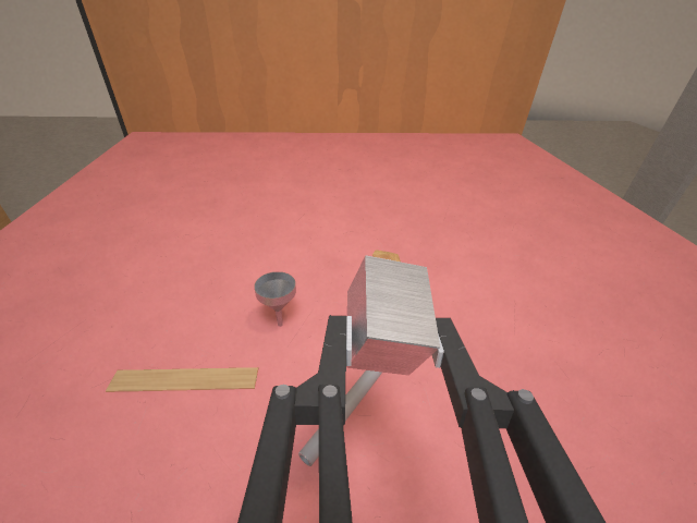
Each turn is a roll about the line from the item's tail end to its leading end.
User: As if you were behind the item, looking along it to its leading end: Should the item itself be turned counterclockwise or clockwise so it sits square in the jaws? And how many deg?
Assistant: 15 deg counterclockwise

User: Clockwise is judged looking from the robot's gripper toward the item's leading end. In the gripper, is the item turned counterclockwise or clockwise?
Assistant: Clockwise

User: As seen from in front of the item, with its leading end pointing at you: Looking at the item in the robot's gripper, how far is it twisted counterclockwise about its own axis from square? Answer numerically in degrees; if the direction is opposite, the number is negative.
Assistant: 15
